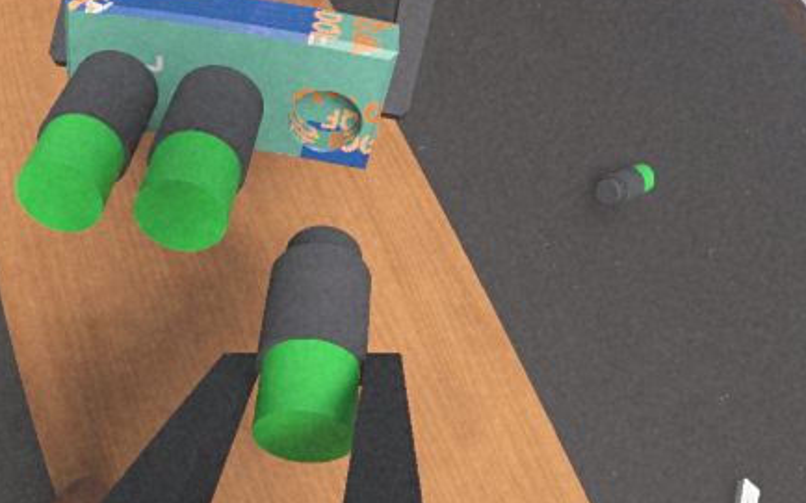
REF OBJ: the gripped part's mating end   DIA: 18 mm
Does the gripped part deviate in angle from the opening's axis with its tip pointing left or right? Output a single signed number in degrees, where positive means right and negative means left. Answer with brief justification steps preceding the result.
Tip at (324, 251)
50 mm back along its center line: (303, 435)
If it were straight, that would be at (304, 435)
The difference has a component of 0.1 px left
At about 5.13 px/mm, that's 0.1 / 5.13 = 0.0 mm
Its rear end leans asin(0.0 / 50) = 0° that way
=> 0

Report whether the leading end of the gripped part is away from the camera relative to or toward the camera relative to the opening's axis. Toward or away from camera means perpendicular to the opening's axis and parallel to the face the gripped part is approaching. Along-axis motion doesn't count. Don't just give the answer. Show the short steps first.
Tip at (324, 251), opening at (325, 122)
Gap along the axis ≈ 30.0 mm
Pushed straight in, it lands at (334, 172)
Its miss has a component of 48.1 px away from the camera
Scale that way ≈ 3.04 px/mm
Offset = 48.1 / 3.04 = 15.8 mm
=> Away

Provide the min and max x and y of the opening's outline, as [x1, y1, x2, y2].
[289, 92, 361, 150]

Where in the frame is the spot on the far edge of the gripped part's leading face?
(320, 275)

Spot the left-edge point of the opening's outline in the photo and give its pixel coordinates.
(289, 117)

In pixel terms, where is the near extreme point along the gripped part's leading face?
(328, 225)

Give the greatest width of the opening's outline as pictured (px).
72 px

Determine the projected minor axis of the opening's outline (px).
58 px

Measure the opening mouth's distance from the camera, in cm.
18.6 cm

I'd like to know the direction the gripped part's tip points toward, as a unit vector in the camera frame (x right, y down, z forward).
[0.01, -0.77, 0.64]
